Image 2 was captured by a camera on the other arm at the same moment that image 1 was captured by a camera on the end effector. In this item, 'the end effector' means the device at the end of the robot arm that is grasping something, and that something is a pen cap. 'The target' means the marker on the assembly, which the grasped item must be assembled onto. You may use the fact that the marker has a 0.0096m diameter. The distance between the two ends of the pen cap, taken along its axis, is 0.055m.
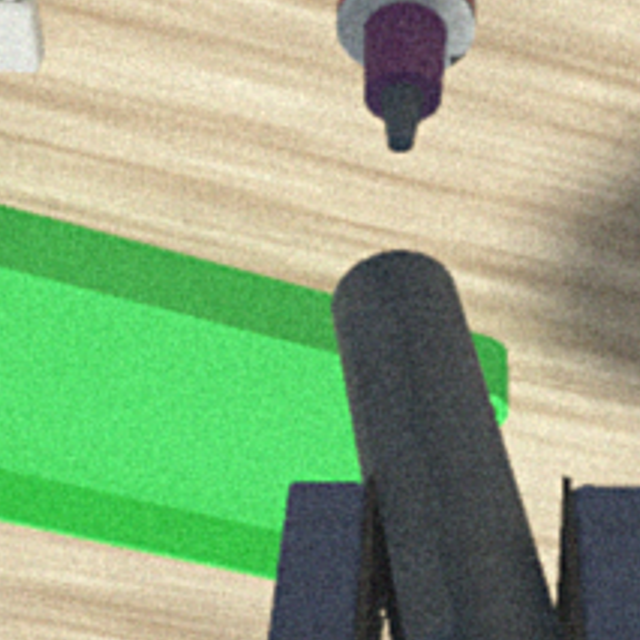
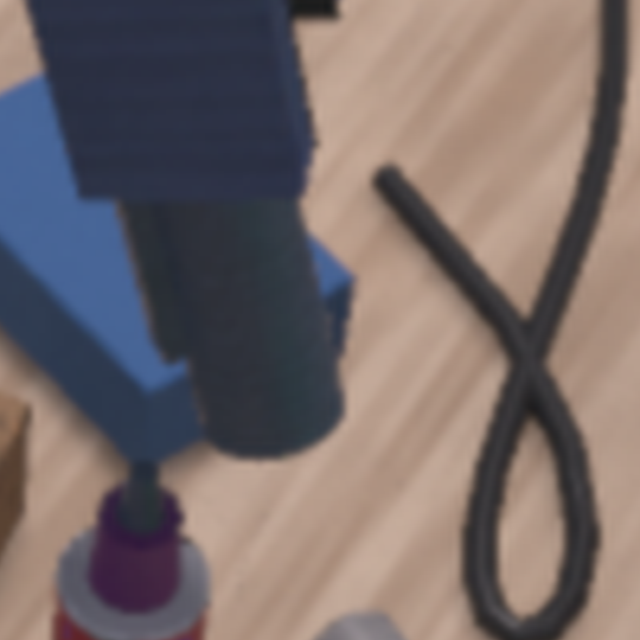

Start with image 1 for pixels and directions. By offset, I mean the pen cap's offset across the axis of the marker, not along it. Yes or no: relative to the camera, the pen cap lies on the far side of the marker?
Yes
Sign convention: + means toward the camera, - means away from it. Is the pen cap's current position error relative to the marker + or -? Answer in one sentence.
The error is -.
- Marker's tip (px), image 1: (400, 144)
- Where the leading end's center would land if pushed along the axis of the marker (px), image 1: (398, 214)
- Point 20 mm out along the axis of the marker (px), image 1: (393, 296)
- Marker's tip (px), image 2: (145, 471)
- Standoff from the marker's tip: 12.1 mm
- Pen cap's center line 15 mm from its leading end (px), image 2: (243, 288)
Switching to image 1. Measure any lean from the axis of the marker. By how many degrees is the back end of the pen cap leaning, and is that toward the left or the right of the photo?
9°, toward the right.
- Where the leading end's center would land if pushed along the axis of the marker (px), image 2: (262, 496)
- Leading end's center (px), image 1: (394, 301)
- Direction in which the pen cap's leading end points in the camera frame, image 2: [0.23, 0.80, 0.56]
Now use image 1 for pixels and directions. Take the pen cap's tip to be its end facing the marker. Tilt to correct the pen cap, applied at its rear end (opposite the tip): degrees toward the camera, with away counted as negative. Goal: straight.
-19°
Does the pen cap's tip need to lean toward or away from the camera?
It needs to lean toward the camera.
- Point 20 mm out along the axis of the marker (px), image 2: (158, 337)
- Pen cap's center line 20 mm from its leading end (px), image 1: (423, 421)
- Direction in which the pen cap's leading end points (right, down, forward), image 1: [-0.12, -0.53, 0.84]
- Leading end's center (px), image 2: (274, 417)
